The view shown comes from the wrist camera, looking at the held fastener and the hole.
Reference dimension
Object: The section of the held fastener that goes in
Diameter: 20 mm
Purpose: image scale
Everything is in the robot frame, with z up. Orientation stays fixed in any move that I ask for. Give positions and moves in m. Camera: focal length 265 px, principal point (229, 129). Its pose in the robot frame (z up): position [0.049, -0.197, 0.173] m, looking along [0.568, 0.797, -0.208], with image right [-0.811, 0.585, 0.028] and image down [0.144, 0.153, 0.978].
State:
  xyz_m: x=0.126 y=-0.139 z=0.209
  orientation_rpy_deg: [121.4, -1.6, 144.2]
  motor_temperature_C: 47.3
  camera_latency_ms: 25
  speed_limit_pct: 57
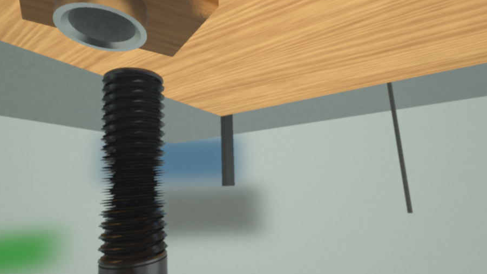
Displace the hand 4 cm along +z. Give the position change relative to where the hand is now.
x=0.000 y=0.000 z=0.040
